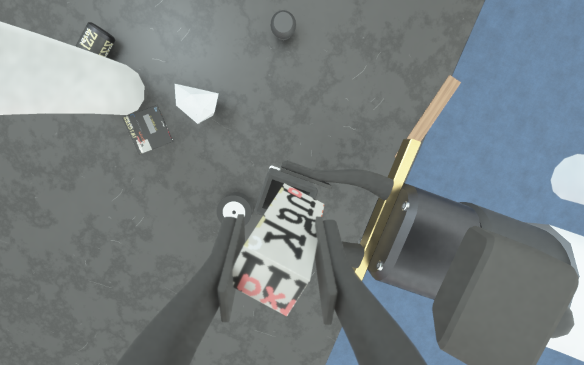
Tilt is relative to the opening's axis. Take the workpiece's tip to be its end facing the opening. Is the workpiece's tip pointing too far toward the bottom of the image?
No
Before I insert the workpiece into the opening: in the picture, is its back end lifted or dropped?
Dropped
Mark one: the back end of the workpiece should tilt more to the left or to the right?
right
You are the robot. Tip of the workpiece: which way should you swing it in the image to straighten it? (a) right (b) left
b
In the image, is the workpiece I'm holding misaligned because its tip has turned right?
Yes
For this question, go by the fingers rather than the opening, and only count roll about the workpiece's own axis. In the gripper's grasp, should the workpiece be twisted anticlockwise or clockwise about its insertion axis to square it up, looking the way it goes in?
Anticlockwise
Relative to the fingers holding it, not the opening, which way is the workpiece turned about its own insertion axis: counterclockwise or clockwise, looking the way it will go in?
Clockwise
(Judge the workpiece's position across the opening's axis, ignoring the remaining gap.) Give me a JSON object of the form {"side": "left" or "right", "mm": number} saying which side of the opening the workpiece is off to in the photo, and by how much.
{"side": "right", "mm": 3.9}
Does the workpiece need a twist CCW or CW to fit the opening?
It needs a 6.2° twist CCW.
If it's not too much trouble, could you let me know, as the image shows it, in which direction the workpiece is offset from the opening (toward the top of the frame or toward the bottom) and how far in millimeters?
Toward the top of the frame, 2.8 mm
